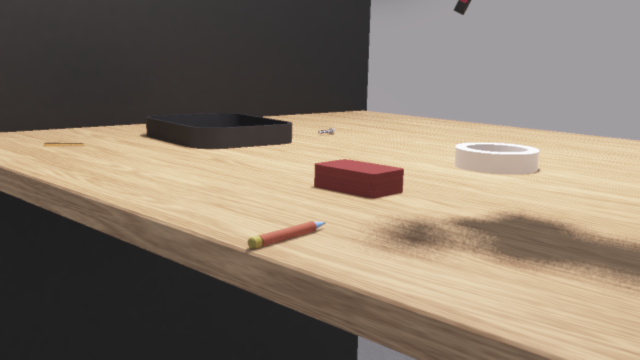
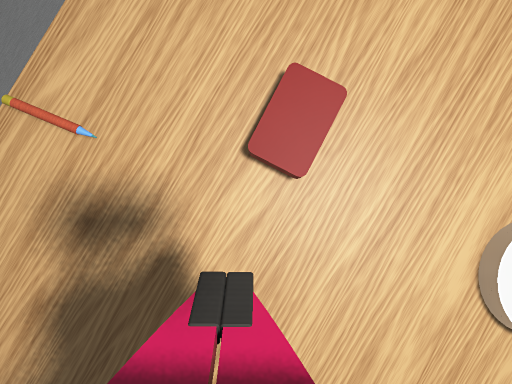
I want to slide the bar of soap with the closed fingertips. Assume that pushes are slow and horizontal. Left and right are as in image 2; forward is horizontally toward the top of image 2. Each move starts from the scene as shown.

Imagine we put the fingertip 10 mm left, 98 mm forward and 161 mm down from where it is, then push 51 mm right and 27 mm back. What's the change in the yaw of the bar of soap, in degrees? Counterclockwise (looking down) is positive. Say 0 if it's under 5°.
48

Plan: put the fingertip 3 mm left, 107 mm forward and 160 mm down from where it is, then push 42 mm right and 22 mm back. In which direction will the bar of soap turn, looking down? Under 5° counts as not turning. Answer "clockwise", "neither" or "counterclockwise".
counterclockwise

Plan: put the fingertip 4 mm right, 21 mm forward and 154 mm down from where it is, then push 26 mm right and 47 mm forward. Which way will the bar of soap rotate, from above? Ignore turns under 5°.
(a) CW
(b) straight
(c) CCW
b
